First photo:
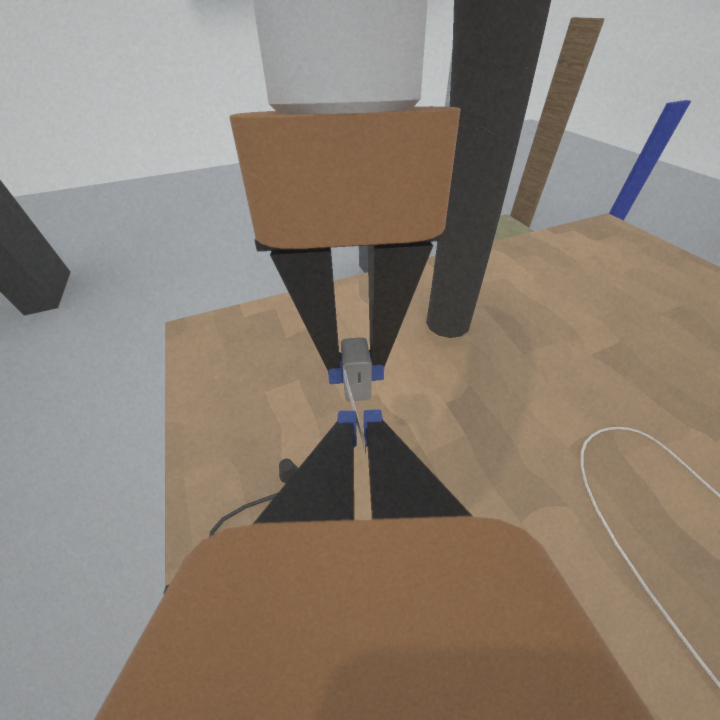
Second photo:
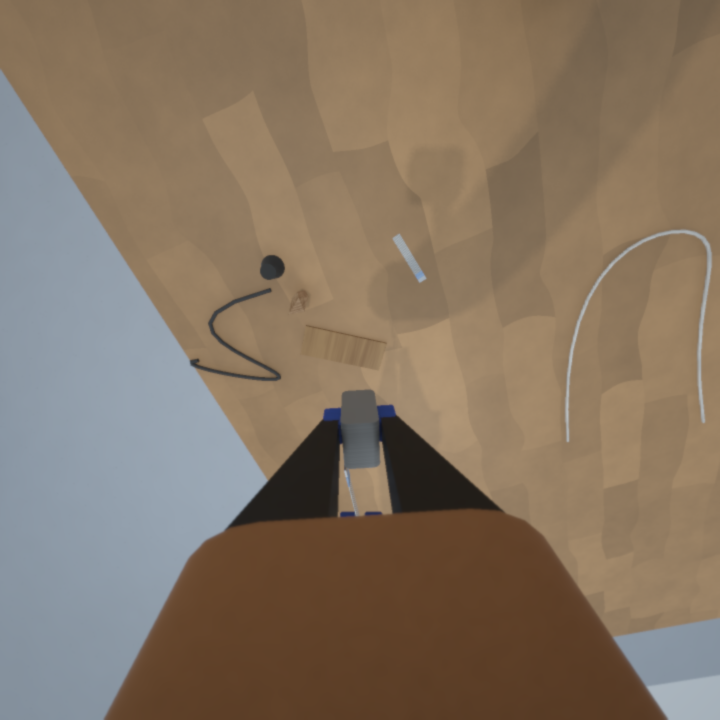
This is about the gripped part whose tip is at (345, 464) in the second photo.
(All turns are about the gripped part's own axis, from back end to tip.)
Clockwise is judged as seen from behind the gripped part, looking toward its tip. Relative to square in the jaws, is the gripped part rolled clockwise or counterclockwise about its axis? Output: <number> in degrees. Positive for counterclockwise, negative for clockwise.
0
